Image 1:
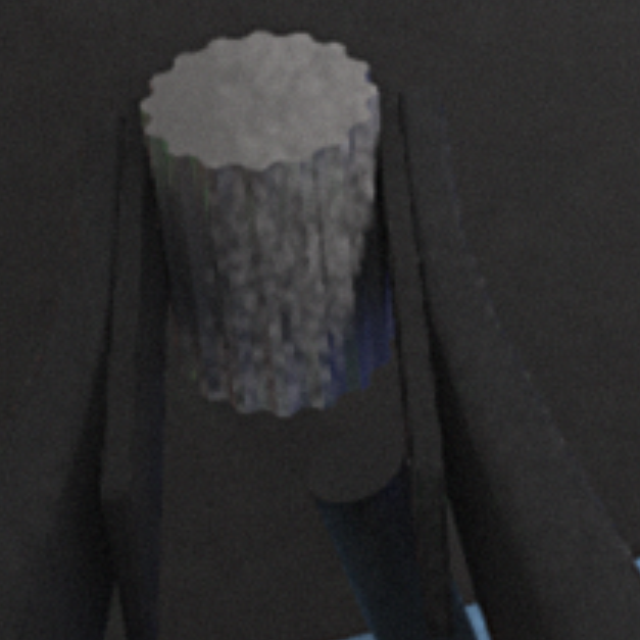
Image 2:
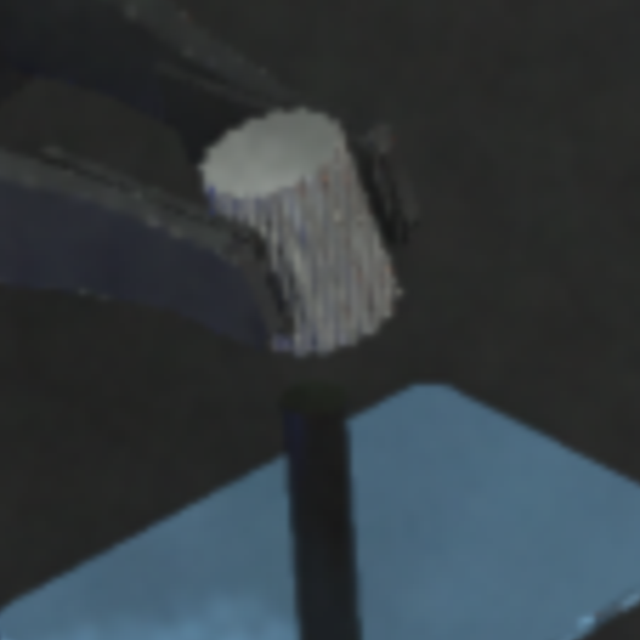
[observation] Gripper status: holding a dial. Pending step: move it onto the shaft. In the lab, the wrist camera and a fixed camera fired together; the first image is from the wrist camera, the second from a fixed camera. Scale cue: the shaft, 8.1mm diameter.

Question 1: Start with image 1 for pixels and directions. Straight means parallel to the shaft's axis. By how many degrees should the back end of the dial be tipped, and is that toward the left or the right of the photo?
12°, toward the left.
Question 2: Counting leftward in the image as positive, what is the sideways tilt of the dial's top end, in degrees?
-12°
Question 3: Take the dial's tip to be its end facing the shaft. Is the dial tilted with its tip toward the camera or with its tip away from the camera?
It's tilted 9° with its tip away from the camera.
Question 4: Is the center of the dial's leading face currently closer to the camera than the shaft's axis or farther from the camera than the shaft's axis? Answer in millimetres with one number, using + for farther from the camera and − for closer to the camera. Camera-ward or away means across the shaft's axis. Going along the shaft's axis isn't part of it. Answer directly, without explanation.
2.2
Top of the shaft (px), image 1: (354, 466)
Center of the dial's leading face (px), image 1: (285, 337)
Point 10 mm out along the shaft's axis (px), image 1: (314, 370)
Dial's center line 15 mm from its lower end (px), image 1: (268, 186)
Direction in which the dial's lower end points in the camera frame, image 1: [0.09, 0.85, 0.51]
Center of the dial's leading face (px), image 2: (329, 309)
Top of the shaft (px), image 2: (314, 397)
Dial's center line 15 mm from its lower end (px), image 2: (291, 208)
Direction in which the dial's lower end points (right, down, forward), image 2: [0.31, 0.85, 0.42]
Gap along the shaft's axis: 12.4 mm
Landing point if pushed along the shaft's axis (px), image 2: (334, 398)
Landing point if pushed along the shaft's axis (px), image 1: (334, 455)
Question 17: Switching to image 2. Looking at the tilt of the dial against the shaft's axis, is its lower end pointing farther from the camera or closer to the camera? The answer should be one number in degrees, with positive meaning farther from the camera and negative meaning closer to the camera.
5
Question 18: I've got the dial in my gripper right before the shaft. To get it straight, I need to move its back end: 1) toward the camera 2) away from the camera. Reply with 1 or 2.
2
